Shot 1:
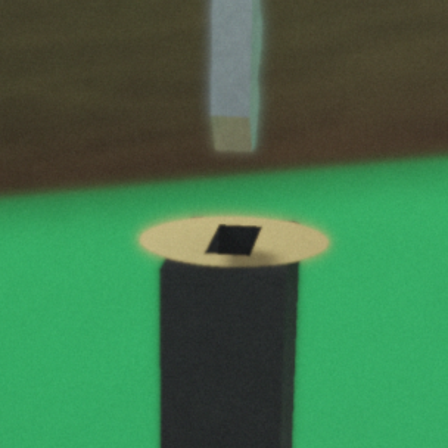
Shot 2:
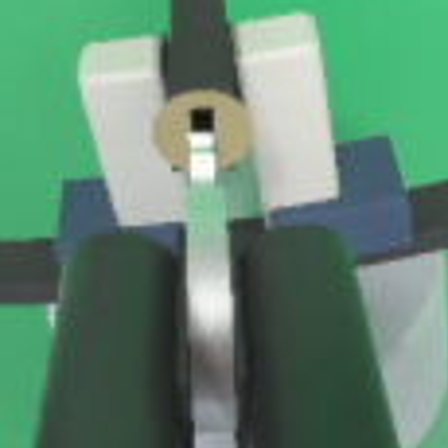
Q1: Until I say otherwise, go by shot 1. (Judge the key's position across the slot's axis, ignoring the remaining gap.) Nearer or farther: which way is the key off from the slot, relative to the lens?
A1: Farther

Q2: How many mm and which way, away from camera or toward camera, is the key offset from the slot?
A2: 2.4 mm away from the camera.

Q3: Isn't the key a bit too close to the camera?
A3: No
